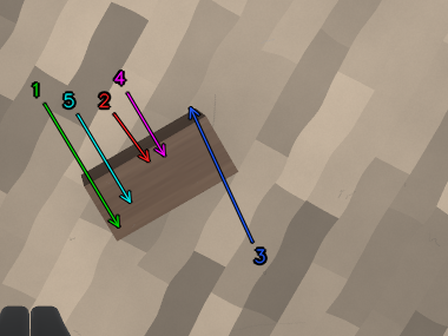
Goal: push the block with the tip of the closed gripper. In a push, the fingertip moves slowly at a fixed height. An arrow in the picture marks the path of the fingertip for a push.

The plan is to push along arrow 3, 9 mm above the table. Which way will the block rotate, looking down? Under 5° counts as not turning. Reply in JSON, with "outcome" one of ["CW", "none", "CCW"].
{"outcome": "CCW"}

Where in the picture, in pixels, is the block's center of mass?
(157, 173)
